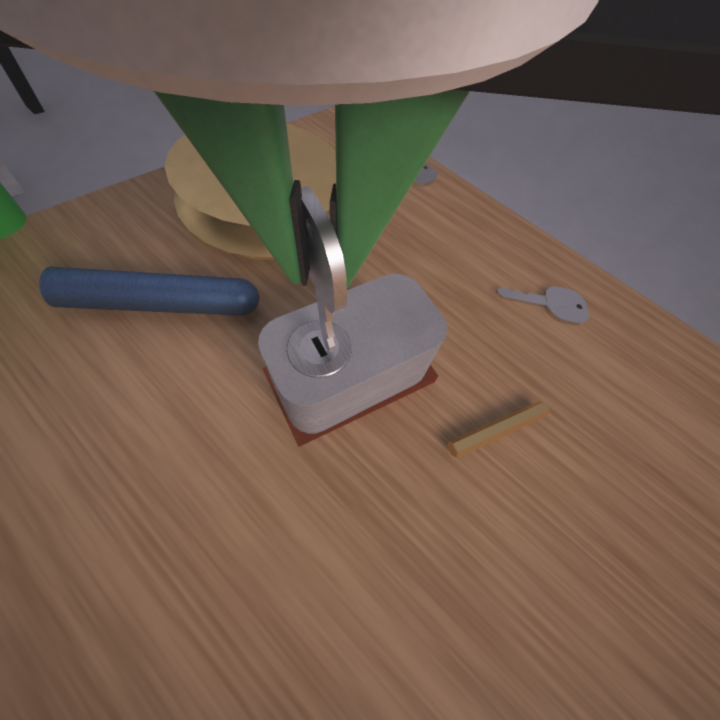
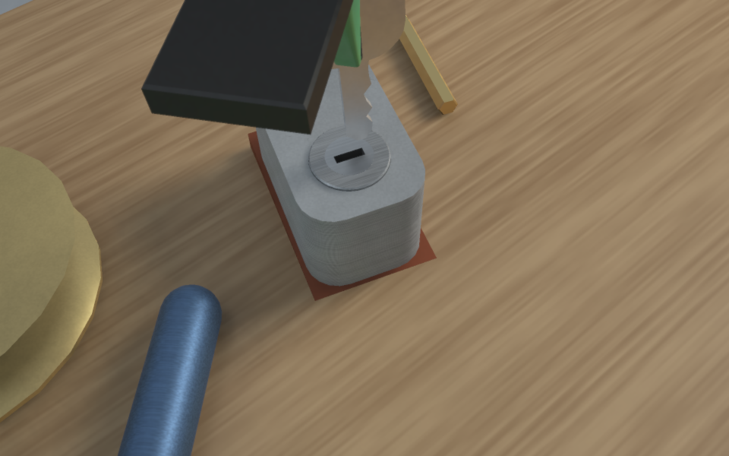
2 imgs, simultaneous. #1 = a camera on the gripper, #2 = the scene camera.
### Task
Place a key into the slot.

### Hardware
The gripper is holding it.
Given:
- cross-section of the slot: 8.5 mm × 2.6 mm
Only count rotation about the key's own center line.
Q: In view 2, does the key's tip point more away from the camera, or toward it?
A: away
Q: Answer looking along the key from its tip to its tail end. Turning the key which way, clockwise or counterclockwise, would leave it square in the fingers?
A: counterclockwise
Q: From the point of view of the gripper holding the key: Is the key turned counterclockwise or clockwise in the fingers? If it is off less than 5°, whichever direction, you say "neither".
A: counterclockwise
